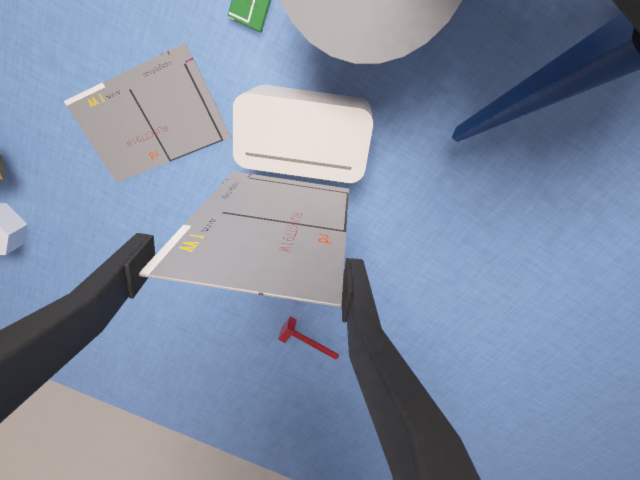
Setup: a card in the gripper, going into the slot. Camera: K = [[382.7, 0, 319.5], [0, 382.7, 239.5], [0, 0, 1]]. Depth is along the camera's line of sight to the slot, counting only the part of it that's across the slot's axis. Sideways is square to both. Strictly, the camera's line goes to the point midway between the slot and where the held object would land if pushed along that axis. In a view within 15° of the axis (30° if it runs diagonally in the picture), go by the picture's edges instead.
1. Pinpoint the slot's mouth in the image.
(298, 161)

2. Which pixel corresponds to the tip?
(290, 180)

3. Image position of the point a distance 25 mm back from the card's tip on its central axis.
(281, 201)

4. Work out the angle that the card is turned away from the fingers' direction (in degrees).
4 deg

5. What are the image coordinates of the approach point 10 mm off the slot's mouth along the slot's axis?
(295, 167)

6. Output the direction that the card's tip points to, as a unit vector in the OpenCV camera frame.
[0.09, -0.47, 0.88]

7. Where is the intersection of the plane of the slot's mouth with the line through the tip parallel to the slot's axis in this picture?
(298, 165)

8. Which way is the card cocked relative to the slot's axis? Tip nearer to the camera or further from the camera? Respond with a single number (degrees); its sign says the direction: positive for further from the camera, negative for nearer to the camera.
0

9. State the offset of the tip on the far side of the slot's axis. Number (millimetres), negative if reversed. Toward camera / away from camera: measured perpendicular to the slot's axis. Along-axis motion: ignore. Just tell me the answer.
2

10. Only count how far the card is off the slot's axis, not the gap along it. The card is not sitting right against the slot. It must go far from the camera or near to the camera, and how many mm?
Near to the camera, by 2 mm.
